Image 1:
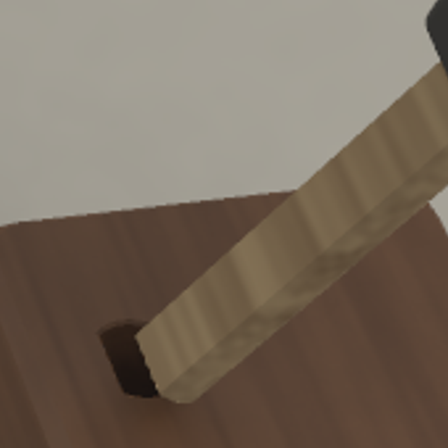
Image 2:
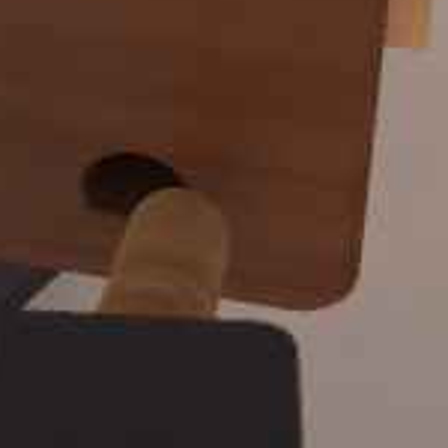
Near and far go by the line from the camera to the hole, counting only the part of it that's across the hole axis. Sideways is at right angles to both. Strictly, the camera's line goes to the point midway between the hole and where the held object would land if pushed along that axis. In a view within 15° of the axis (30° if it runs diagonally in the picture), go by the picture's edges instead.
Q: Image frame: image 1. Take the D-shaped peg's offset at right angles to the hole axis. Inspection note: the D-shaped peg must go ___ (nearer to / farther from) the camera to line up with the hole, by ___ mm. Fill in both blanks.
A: Farther from, 3.7 mm

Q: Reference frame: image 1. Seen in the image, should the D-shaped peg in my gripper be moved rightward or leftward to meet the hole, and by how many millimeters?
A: Leftward, 2.8 mm

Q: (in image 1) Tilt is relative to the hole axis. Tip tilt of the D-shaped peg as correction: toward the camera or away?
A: As correction, the tip should be tilted 14.4° away from the camera.

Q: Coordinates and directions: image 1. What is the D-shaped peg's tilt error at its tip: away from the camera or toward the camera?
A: The tip is off by 14.4° toward the camera.

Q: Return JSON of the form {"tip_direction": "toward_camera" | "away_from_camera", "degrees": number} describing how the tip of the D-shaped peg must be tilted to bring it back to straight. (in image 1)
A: {"tip_direction": "away_from_camera", "degrees": 14.4}

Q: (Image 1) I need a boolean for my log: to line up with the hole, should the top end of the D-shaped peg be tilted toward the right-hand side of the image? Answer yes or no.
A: no
